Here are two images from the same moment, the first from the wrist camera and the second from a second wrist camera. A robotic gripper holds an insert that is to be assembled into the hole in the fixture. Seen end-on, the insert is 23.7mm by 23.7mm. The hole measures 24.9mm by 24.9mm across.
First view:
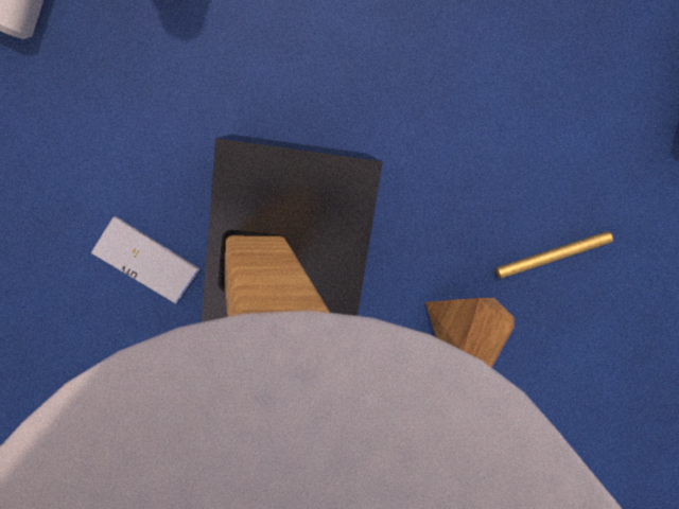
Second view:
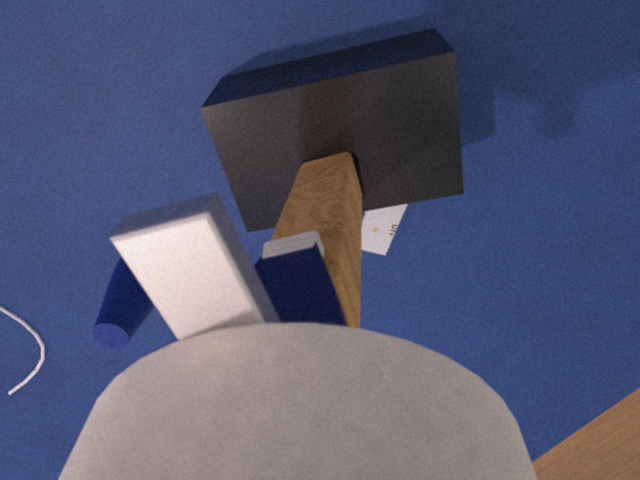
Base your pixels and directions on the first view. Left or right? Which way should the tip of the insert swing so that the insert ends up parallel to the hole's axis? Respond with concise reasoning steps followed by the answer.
Tip at (255, 265)
50 mm back along its center line: (268, 309)
If it were straight, that would be at (242, 311)
The difference has a component of 24.9 px right
At about 3.29 px/mm, that's 24.9 / 3.29 = 7.6 mm
Its rear end leans asin(7.6 / 50) = 9° that way, so its tip points left
=> right

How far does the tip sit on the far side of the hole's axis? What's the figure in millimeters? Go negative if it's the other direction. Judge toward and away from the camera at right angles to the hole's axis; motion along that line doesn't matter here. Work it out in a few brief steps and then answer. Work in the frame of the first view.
The first view: tip at (255, 265), hole at (253, 264)
The second view: tip at (331, 181), hole at (333, 181)
Let g be the gap along the axis, d the offset away from the first view's camera, and s the offset to the right in the first view
s ≈ 1.2 mm
In the first view it looks 0.0 mm out along the axis: 0.3 g + 0.96 d - 0.01 s = 0.0
In the second view it looks 0.0 mm out along the axis: 0.46 g - 0.02 d - 0.89 s = 0.0
Solving: g = 2.3 mm, d = -0.7 mm
=> -0.7

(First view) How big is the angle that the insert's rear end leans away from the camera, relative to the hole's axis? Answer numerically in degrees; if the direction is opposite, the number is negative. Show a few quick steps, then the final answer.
Tip at (255, 265)
50 mm back along its center line: (268, 309)
If it were straight, that would be at (242, 311)
The difference has a component of 8.7 px toward the camera
At about 3.06 px/mm, that's 8.7 / 3.06 = 2.8 mm
Its rear end leans asin(2.8 / 50) = 3° that way, so its tip points away from the camera
=> -3

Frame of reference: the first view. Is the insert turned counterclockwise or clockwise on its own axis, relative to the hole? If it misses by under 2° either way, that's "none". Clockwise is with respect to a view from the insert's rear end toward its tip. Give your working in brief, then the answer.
Across its tip, its midline runs from (225, 265) to (285, 265)
Matched to the hole, that would run from (225, 263) to (285, 267)
So it's rolled about 4° counterclockwise
=> counterclockwise
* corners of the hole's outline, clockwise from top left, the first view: (224, 230), (287, 238), (280, 296), (219, 289)
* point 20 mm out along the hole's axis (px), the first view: (248, 279)
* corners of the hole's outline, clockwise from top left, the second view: (300, 162), (354, 152), (364, 199), (313, 209)
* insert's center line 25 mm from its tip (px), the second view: (327, 201)
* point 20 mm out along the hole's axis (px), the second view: (333, 203)
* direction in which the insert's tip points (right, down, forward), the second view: [0.09, -0.44, 0.89]
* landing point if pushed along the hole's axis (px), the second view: (331, 179)
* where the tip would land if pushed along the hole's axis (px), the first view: (256, 263)

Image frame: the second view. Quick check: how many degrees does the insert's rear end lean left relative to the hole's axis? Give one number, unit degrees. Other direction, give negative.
+4
